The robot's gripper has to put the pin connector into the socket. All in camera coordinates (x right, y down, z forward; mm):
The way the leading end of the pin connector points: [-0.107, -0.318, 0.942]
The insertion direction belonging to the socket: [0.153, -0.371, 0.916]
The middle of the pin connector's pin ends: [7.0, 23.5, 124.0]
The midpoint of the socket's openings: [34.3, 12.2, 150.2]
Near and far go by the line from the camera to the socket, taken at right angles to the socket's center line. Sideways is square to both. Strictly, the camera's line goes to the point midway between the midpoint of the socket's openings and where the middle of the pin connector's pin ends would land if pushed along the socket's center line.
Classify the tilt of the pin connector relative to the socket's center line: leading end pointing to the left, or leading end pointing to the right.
Left
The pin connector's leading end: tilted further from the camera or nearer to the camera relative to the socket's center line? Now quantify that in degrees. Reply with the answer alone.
3° further
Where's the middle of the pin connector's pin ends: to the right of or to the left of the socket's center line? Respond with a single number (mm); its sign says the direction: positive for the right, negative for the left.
-22.6
